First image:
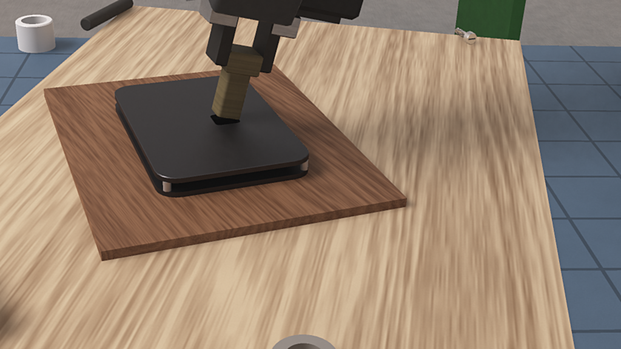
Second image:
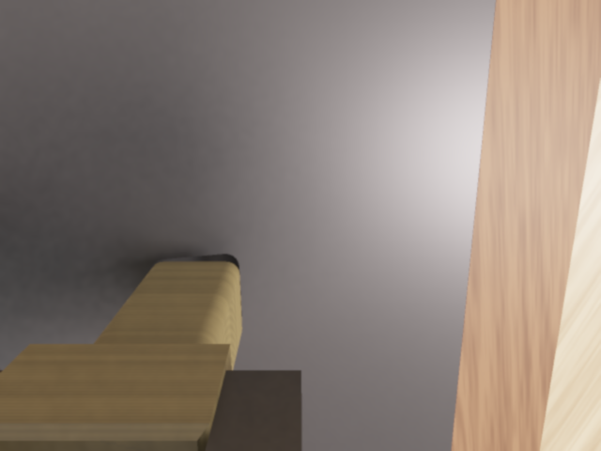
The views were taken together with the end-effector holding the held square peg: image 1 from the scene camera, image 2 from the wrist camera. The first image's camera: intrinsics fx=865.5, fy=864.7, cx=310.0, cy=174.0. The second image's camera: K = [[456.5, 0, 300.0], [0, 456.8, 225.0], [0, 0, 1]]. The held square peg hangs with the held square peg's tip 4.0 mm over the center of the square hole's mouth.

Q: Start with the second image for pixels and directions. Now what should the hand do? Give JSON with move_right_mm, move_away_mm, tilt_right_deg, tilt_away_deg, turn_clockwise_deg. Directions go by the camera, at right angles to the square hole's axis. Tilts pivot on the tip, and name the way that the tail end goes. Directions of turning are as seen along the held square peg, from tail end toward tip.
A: {"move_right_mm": -0.1, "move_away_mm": 1.0, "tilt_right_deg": 15, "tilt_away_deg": -2, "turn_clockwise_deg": 0}

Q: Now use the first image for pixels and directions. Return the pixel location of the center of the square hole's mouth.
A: (225, 118)

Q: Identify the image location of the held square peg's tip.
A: (225, 114)

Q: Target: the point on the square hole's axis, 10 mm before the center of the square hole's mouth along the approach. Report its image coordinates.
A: (225, 105)

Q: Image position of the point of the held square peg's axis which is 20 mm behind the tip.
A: (232, 87)

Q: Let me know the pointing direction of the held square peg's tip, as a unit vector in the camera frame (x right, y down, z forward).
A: [-0.27, 0.90, 0.34]

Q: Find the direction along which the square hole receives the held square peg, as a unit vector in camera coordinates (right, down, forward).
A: [-0.04, 0.88, 0.47]

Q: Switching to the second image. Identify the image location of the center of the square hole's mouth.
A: (197, 297)

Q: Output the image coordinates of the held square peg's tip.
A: (198, 301)

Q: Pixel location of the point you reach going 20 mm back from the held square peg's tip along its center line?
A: (170, 362)

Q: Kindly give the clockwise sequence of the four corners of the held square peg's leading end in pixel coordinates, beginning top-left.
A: (150, 261), (239, 261), (242, 338), (159, 338)

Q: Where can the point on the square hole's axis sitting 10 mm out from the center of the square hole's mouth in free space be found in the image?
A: (199, 319)

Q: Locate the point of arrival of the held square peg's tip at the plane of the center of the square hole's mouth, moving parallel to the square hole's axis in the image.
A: (197, 292)

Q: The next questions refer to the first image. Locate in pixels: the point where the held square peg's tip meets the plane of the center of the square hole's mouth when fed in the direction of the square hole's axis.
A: (225, 119)
